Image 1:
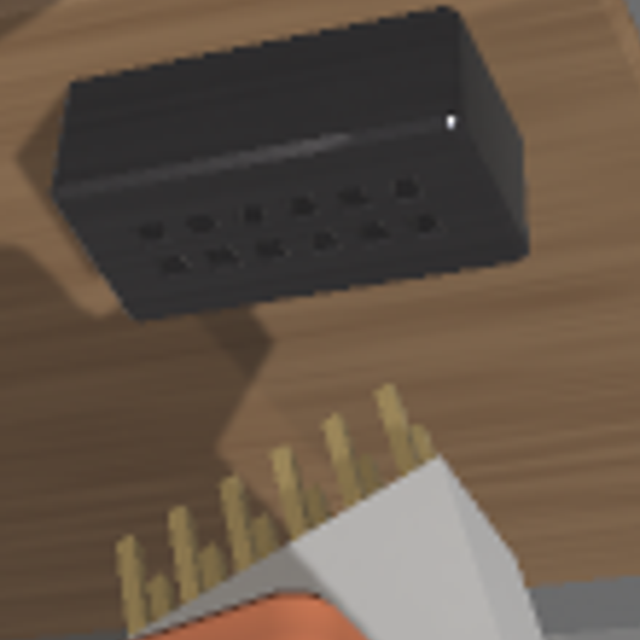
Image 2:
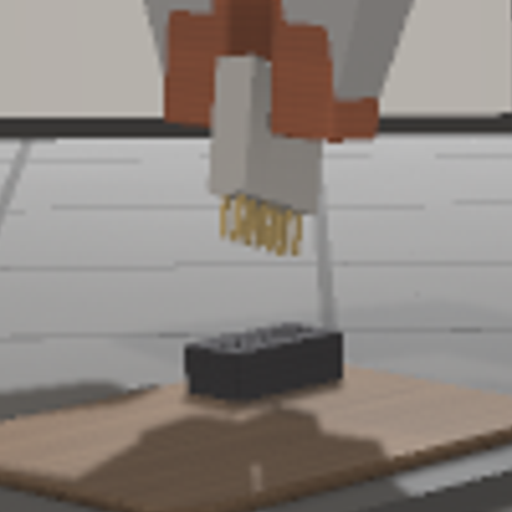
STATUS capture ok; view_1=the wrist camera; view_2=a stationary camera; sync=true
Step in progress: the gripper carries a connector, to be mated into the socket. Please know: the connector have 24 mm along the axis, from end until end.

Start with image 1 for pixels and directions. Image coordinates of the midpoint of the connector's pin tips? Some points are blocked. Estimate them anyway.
(272, 489)
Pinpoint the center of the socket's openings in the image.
(286, 230)
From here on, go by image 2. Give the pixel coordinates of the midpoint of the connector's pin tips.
(259, 246)
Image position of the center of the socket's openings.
(263, 337)
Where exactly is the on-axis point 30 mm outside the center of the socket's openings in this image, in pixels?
(253, 113)
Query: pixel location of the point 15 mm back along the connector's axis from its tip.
(267, 135)
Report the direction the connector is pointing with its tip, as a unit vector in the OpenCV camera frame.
[-0.08, 1.00, 0.03]
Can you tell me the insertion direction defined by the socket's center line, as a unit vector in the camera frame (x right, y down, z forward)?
[-0.01, 0.93, 0.37]
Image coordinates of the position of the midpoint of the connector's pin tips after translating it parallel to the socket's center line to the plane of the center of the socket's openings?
(263, 337)
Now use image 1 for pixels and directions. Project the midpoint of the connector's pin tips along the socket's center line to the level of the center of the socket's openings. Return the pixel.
(286, 230)
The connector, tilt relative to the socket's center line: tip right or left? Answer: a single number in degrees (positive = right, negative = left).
-13
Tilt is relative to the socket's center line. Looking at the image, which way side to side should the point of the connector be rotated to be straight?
Right
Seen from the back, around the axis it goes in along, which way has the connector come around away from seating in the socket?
Counterclockwise
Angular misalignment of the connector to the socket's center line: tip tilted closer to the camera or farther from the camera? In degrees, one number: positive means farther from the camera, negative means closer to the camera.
16
